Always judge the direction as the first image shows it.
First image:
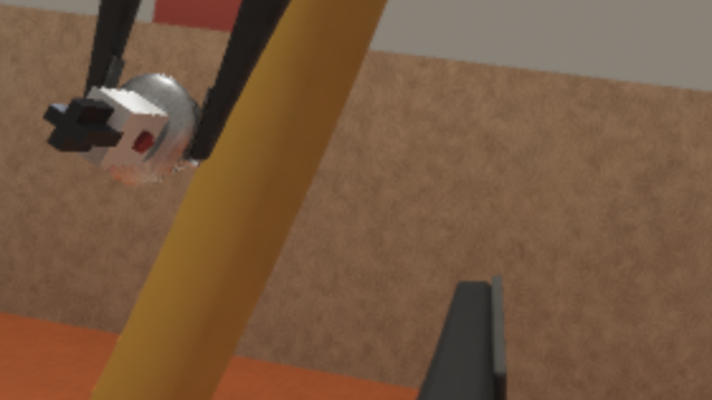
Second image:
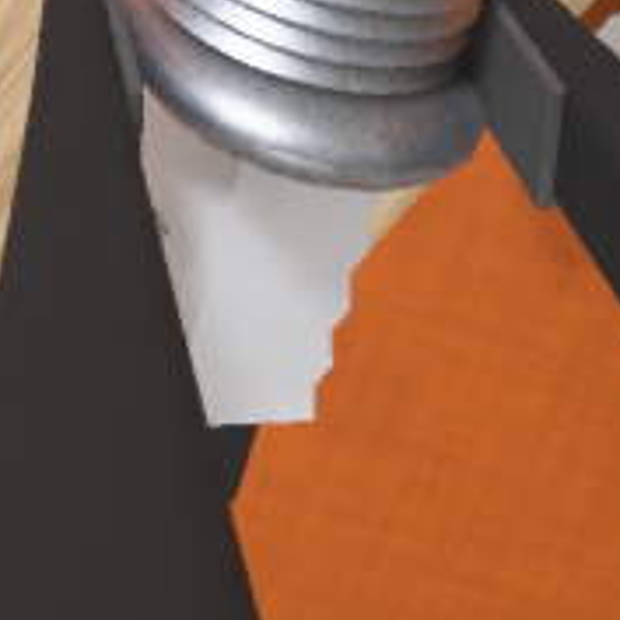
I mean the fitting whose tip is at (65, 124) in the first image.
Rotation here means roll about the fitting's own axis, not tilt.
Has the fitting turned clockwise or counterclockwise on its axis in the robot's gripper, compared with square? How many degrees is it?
Clockwise, 14 deg
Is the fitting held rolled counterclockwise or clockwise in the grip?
Clockwise
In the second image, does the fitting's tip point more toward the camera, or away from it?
Away
